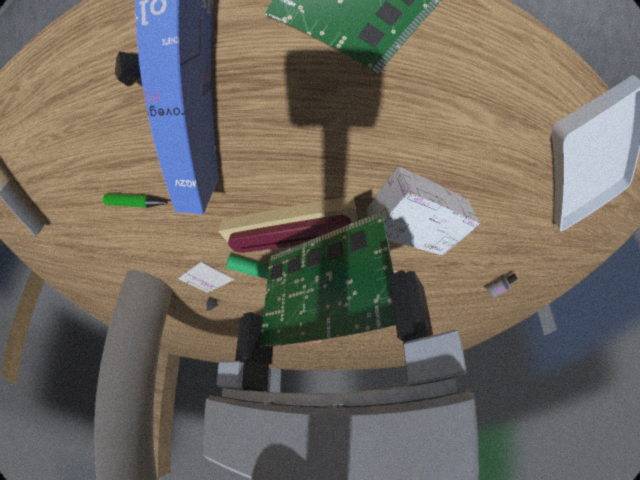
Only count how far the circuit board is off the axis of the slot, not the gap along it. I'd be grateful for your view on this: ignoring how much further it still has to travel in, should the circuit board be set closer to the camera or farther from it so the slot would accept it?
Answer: farther

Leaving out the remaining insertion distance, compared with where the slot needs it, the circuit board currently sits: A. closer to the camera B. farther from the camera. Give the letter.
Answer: A

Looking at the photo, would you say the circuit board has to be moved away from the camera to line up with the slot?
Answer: Yes

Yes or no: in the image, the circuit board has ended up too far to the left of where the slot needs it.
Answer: No

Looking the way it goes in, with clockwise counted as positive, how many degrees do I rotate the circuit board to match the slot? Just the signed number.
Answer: +20.2
